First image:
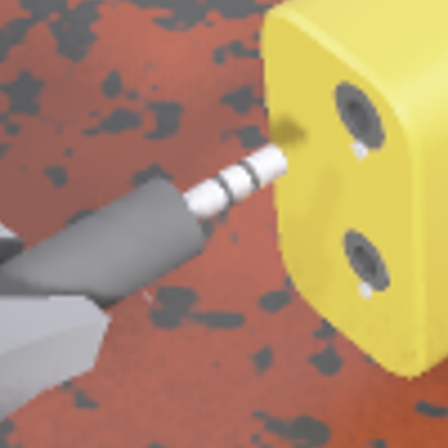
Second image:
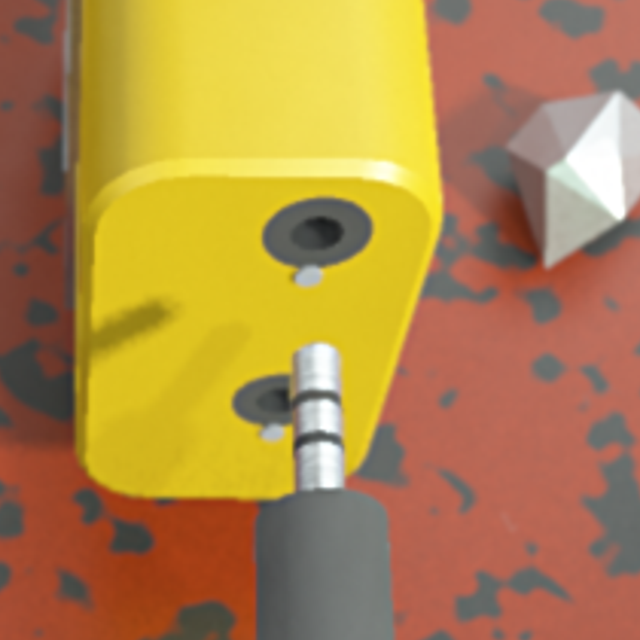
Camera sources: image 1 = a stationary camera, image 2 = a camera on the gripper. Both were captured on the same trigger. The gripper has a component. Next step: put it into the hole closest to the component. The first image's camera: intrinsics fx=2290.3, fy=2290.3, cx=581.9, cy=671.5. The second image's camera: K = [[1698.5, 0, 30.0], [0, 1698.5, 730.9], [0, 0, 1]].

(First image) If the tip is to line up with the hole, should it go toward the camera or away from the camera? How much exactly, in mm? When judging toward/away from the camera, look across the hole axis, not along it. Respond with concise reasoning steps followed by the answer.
The first image: tip at (280, 157), hole at (359, 116)
The second image: tip at (314, 353), hole at (317, 233)
Let g be the gap along the axis, d the offset away from the first image's camera, and s the offset downward in the first image
s ≈ -0.6 mm
In the first image it looks 9.6 mm out along the axis: 0.88 g + 0.47 d = 9.6
In the second image it looks -0.7 mm across the axis (right is positive): -0.78 d + 0.63 s = -0.7
Solving: g = 10.7 mm, d = 0.4 mm
Answer: Toward, 0.4 mm

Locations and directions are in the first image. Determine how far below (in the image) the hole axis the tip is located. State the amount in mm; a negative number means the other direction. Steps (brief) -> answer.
Tip at (280, 157), hole at (359, 116)
Gap along the axis ≈ 10.7 mm
Pushed straight in, it lands at (355, 112)
Its miss has a component of 5.8 px up in the image
Scale that way ≈ 9.36 px/mm
Offset = 5.8 / 9.36 = 0.6 mm
Answer: -0.6
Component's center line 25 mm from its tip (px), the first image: (92, 265)
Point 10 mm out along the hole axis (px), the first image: (290, 158)
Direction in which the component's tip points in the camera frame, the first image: [0.73, -0.54, 0.42]
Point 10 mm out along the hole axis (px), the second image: (324, 345)
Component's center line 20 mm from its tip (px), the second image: (323, 598)
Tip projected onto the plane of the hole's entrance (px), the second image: (307, 232)

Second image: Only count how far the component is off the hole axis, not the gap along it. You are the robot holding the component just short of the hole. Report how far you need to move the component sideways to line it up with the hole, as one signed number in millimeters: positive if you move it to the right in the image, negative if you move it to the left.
+0.7 mm

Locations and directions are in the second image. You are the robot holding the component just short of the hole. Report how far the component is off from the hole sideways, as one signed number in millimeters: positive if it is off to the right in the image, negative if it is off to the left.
-0.7 mm
